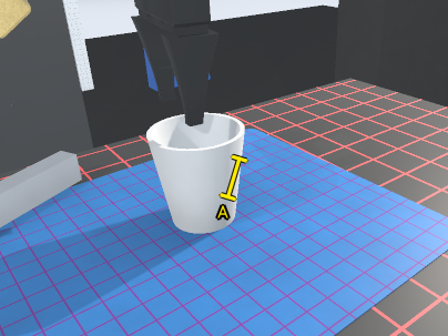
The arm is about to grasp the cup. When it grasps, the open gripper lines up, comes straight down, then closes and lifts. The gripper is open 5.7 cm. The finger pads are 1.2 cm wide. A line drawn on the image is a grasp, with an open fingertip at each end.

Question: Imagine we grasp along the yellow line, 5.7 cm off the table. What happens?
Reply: A finger hits the cup on the way in.
